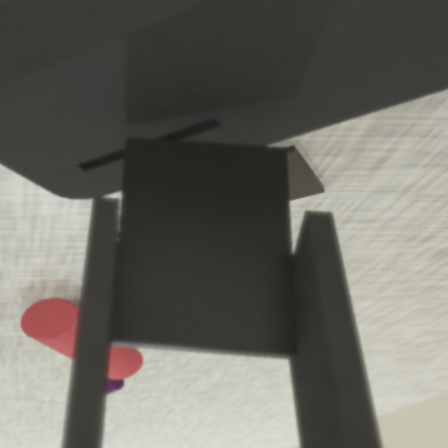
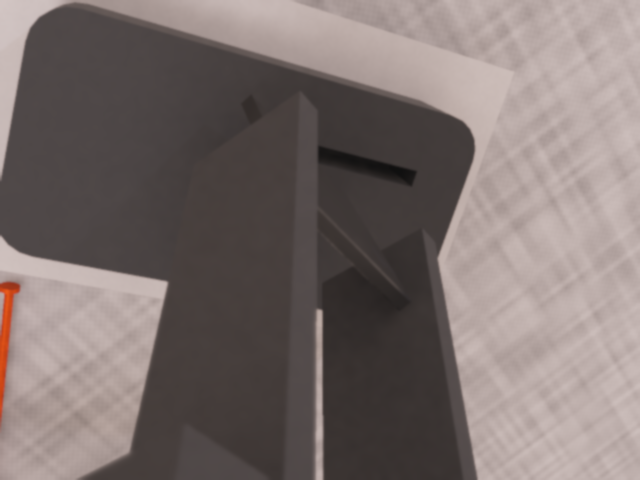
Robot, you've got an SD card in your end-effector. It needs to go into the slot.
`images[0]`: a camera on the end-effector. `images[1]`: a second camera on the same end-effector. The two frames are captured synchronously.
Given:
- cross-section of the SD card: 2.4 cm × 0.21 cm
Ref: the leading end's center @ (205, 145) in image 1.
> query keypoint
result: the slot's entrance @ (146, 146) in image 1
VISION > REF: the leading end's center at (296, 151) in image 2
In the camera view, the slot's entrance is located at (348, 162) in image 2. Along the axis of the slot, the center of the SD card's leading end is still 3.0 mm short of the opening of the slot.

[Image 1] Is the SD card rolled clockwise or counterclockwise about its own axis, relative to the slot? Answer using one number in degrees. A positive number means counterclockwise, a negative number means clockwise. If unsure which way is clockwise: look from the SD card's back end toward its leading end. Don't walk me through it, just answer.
-32

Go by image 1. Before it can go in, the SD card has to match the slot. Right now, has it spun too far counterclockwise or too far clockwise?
clockwise

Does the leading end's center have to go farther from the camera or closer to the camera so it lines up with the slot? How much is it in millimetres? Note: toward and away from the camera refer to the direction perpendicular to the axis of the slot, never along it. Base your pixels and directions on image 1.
3.8 mm farther

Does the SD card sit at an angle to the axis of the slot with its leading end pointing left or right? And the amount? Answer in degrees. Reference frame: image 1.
7° right

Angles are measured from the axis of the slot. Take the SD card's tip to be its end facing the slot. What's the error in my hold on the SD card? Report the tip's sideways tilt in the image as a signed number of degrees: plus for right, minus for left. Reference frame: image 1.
7°

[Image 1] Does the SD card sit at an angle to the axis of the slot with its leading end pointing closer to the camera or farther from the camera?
Farther

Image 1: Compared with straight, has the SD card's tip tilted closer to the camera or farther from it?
Farther from the camera.
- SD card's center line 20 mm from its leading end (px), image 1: (203, 266)
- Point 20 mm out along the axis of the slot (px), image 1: (157, 266)
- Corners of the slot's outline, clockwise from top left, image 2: (279, 135), (417, 170), (411, 187), (274, 152)
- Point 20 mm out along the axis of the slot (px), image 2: (384, 196)
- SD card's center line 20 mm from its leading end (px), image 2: (327, 208)
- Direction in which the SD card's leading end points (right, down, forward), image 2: [-0.24, -0.49, 0.84]
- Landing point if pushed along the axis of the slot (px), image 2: (292, 147)
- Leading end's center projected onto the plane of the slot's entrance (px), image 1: (202, 127)

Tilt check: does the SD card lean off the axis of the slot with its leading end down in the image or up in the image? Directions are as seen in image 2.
Up

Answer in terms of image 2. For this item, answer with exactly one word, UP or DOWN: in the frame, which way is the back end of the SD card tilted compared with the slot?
DOWN
